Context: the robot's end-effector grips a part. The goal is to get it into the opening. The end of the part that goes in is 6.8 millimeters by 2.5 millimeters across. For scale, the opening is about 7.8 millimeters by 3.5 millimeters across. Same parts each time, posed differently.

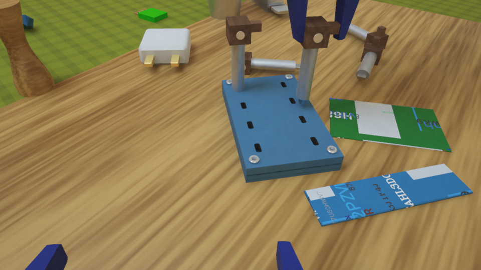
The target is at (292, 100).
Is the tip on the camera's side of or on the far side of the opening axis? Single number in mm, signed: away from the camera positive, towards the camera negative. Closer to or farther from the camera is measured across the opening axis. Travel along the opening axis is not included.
-4.7
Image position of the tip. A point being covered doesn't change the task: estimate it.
(301, 103)

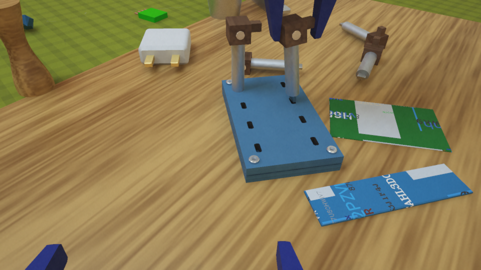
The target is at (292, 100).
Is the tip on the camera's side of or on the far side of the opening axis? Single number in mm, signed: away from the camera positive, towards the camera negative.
0.0
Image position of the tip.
(292, 99)

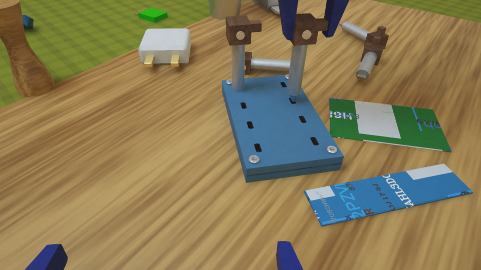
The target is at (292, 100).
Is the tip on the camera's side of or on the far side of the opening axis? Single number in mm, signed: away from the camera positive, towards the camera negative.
0.0
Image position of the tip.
(292, 99)

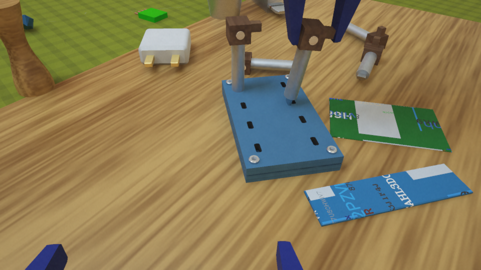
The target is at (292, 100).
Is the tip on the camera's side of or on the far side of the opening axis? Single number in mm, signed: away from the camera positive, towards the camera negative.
-3.8
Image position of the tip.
(288, 102)

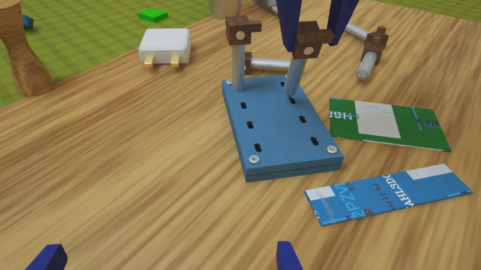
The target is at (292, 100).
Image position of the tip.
(288, 94)

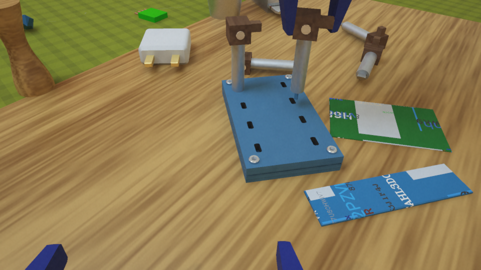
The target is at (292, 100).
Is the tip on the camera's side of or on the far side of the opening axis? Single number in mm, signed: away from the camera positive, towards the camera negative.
-4.8
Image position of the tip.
(296, 97)

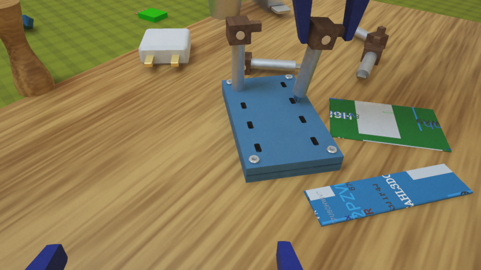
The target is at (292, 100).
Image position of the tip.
(296, 99)

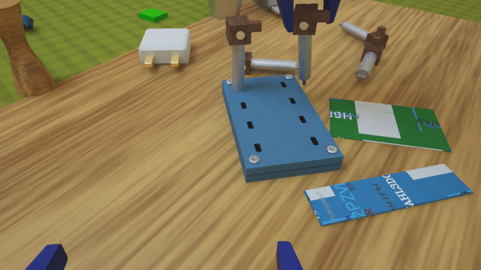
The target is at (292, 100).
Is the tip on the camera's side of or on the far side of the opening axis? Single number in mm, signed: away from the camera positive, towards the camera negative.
22.5
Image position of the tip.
(304, 82)
